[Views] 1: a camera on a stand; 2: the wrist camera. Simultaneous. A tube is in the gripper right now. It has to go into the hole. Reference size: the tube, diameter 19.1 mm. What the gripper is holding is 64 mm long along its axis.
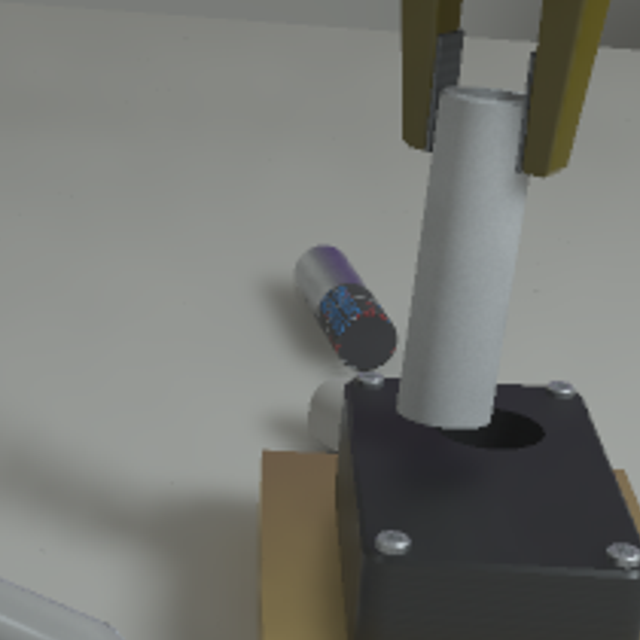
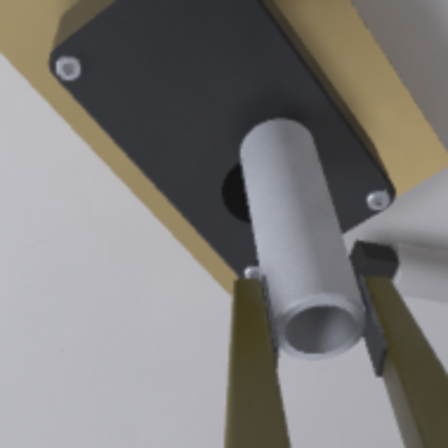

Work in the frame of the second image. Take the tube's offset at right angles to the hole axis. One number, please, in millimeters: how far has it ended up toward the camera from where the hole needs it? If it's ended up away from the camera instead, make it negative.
+15.4 mm

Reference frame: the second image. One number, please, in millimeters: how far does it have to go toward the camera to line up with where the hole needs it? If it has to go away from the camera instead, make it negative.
-15.4 mm

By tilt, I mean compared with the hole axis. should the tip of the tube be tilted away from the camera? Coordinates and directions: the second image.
yes

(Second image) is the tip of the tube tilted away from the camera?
no

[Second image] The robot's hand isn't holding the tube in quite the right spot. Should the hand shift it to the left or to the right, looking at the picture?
It should shift it to the left.

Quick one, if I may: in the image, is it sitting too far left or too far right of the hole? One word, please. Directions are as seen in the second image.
right
